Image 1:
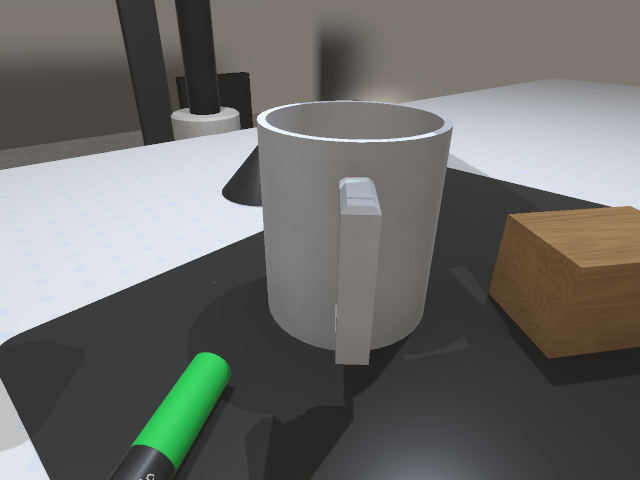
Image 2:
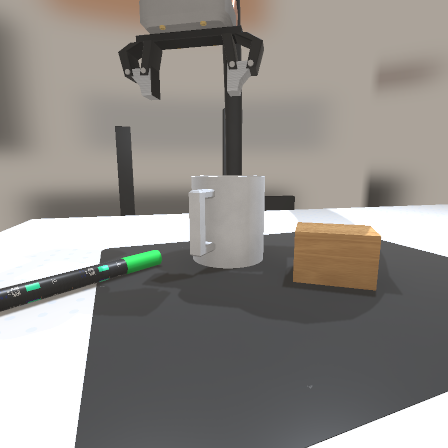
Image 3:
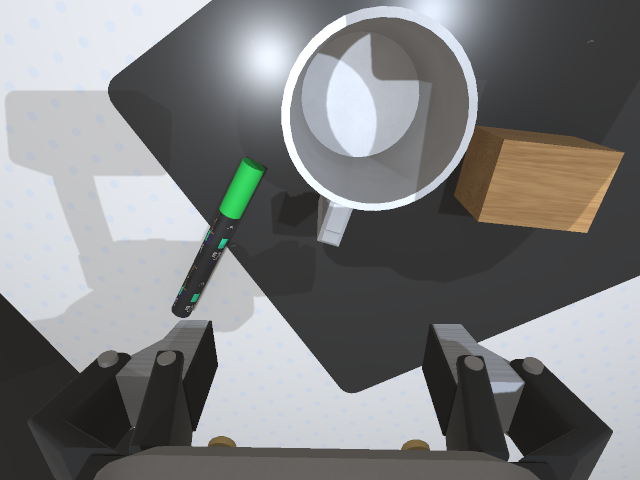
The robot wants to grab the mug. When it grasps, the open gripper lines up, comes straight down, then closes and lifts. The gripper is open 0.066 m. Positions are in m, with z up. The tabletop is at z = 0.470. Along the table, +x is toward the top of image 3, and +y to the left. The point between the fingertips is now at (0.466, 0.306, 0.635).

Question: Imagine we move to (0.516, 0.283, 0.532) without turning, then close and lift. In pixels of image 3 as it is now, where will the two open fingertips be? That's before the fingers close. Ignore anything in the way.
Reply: (301, 126) and (433, 127)

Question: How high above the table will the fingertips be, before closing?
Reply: 0.062 m

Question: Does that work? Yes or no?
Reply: No

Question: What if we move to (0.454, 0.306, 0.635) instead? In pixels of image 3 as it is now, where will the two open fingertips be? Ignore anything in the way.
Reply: (219, 371) and (420, 374)

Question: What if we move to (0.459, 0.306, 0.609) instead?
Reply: (235, 311) and (406, 313)

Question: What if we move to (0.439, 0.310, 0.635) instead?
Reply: (212, 403) and (402, 406)

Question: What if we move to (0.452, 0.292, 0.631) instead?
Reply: (262, 370) and (457, 373)
